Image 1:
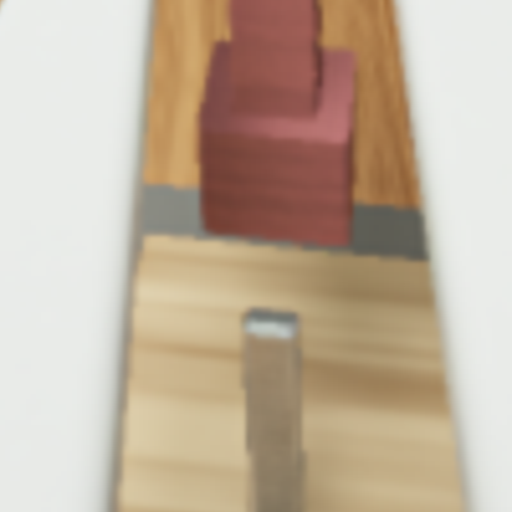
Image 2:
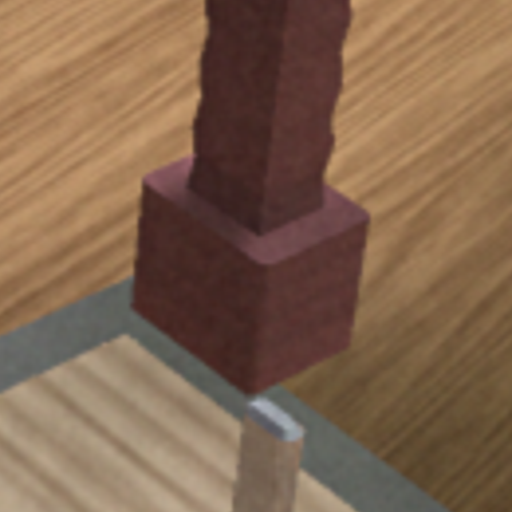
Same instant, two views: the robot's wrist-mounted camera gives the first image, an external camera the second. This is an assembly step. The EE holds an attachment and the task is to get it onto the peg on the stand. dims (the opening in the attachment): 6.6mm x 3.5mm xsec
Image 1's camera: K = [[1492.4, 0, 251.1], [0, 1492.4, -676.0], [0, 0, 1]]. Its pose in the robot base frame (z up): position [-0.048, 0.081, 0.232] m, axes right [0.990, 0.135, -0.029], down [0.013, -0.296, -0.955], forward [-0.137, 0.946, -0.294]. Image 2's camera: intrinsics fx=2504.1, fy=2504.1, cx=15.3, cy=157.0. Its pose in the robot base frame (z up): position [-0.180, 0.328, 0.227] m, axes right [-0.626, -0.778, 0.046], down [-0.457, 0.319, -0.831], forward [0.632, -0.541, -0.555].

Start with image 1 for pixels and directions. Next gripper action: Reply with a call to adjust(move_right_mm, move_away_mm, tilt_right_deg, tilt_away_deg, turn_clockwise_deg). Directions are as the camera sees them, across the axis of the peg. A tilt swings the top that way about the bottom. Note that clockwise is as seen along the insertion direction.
adjust(-1.5, -4.9, 0, 0, 0)
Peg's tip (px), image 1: (270, 316)
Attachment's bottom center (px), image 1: (281, 191)
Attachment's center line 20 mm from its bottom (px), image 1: (276, 37)
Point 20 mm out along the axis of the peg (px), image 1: (265, 165)
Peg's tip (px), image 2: (275, 413)
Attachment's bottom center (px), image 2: (239, 327)
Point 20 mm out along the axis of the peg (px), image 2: (299, 228)
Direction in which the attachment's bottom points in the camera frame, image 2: [-0.05, 0.83, 0.56]
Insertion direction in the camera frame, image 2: [-0.05, 0.83, 0.56]
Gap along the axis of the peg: 11 mm
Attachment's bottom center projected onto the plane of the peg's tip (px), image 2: (227, 430)
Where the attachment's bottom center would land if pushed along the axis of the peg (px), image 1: (283, 274)
